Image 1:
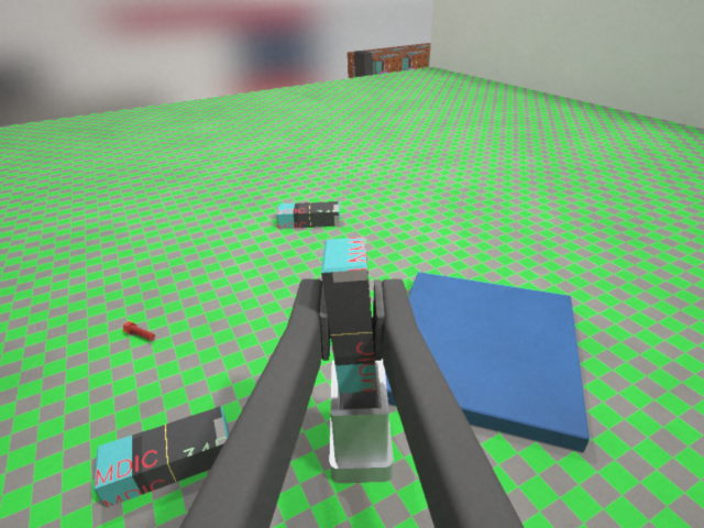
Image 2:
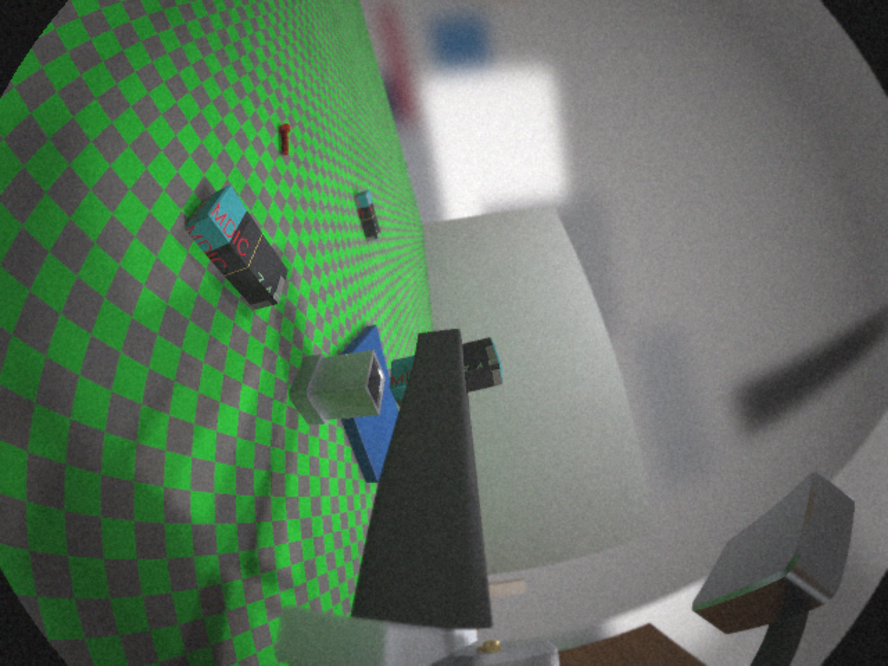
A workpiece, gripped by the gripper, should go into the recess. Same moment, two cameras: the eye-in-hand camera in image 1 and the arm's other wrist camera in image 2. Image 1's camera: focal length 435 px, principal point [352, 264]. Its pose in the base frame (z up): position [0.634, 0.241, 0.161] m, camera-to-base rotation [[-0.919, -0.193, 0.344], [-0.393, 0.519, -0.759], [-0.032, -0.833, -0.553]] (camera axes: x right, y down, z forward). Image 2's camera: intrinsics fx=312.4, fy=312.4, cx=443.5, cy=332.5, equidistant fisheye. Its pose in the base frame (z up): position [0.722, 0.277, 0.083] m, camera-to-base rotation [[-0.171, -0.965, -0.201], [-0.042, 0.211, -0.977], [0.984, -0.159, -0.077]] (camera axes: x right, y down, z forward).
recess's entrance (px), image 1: [358, 384]
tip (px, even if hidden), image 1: [358, 373]
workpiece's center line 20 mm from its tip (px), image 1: [352, 327]
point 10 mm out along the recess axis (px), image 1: [358, 365]
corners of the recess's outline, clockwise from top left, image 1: [340, 365], [375, 364], [379, 406], [339, 407]
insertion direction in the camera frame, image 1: [0.03, 0.83, 0.55]
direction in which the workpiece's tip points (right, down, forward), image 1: [0.09, 0.86, 0.51]
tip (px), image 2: [394, 383]
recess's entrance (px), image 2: [376, 381]
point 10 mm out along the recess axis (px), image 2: [396, 379]
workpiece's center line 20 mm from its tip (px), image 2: [437, 374]
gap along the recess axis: 9.3 mm
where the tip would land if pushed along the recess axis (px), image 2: [375, 386]
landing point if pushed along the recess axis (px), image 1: [358, 391]
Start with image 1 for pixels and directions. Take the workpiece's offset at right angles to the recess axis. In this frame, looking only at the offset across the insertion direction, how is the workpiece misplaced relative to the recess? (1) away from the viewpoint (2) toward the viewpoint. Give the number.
2
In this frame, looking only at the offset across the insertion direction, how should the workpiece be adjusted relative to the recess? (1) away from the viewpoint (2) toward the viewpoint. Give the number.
1
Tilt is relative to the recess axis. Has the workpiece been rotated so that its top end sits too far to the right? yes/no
no
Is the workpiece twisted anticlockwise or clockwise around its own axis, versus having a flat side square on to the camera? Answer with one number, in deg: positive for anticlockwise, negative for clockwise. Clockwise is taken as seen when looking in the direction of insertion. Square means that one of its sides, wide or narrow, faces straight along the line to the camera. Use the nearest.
-4.2
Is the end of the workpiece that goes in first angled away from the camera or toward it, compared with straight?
toward
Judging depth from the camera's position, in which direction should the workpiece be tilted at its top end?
Toward the camera's position
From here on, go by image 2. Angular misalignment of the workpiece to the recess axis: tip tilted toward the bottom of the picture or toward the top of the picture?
down
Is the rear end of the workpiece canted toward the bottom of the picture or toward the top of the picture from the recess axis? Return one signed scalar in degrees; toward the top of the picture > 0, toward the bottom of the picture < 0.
+4.5
